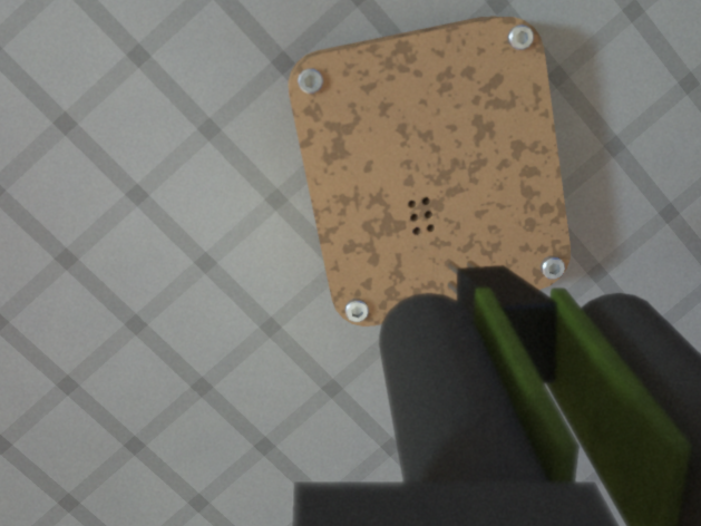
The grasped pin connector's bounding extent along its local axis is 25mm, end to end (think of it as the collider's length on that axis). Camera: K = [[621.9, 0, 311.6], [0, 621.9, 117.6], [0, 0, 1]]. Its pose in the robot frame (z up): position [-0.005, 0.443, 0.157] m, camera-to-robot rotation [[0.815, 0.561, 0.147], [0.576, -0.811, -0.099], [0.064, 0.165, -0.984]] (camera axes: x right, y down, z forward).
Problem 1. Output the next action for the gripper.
Tilt the grasped pin connector's rear end 5.0° left and 5.0° down in the image, pivoting on its leading end. Twist it 11.2° counterclockwise, as seen from its rear end. Shift the grasped pin connector 0.003 m right and 0.001 m down in the image. Then slide it straight in.
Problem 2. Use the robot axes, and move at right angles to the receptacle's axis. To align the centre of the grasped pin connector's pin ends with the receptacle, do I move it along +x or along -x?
+x
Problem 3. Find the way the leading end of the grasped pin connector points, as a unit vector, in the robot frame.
[-0.02, -0.12, -0.99]
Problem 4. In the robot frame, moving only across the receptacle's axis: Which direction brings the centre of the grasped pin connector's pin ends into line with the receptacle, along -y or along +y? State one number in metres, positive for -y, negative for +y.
-0.001
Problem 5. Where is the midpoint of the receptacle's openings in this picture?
(421, 216)
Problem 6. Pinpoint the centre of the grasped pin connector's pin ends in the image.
(460, 284)
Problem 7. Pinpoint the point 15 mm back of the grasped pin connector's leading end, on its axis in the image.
(498, 316)
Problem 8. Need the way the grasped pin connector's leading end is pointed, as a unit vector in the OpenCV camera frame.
[-0.15, -0.08, 0.99]
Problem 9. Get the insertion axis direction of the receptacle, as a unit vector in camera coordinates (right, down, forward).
[-0.06, -0.17, 0.98]
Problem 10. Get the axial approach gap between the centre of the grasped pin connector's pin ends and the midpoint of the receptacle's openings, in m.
0.040
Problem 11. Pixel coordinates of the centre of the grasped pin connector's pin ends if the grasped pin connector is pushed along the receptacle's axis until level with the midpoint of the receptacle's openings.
(410, 212)
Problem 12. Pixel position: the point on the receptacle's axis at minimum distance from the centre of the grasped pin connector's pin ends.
(475, 288)
